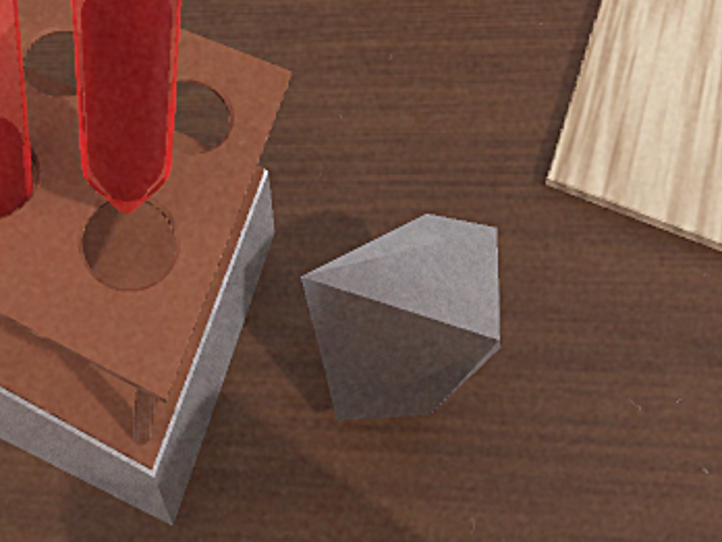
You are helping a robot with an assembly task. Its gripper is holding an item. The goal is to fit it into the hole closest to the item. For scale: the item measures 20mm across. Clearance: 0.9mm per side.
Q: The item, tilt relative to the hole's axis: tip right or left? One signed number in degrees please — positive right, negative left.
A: 2
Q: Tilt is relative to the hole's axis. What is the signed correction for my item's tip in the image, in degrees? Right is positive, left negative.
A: -2°
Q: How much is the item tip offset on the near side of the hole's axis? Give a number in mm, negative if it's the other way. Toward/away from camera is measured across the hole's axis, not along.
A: -5.7
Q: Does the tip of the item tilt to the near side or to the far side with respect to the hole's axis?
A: Near side
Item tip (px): [126, 203]
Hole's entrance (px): [129, 239]
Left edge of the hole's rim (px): [82, 235]
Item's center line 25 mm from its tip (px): [126, 140]
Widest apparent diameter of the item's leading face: 21 px
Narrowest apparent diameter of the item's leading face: 19 px
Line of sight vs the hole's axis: 25°
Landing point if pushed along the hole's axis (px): [125, 215]
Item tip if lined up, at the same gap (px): [129, 228]
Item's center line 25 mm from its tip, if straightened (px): [130, 148]
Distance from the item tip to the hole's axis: 5.8 mm
